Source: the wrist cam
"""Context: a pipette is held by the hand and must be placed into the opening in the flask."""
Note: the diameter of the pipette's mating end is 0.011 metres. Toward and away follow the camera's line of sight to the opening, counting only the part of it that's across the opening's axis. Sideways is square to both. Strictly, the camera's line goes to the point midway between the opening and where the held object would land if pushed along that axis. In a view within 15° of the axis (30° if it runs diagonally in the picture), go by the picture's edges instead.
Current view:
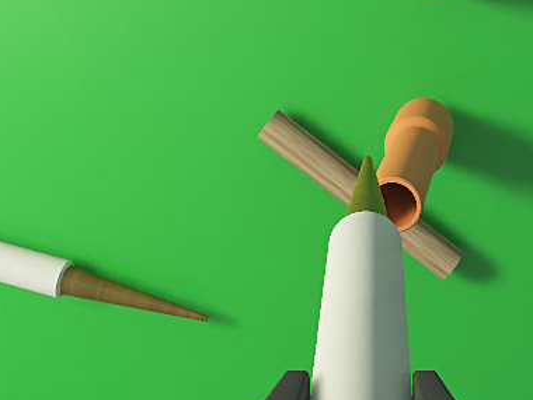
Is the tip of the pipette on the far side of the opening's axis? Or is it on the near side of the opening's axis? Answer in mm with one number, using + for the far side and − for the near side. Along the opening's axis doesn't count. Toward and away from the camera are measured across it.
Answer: -11
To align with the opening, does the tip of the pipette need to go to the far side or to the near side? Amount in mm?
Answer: far side, 11 mm
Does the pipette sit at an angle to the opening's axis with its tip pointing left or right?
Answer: left
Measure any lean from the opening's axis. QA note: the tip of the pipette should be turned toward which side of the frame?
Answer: Right
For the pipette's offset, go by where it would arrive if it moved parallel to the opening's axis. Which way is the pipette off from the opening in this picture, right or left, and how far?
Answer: Left, 10 mm
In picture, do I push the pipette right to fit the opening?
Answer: Yes
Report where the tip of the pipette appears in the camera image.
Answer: (368, 160)
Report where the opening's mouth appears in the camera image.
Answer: (392, 205)
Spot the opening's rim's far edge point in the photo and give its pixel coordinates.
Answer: (383, 225)
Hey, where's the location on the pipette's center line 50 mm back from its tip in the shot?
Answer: (365, 236)
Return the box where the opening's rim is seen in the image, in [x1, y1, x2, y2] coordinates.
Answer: [369, 182, 416, 228]
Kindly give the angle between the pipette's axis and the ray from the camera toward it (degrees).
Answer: 17°
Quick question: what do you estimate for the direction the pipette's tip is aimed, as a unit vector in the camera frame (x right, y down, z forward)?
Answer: [0.00, -0.25, 0.97]
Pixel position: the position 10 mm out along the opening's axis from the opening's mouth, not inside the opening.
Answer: (387, 218)
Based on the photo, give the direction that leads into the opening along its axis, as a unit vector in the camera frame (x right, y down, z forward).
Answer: [0.14, -0.22, 0.96]
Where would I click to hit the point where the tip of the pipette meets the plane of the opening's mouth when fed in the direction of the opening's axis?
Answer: (372, 152)
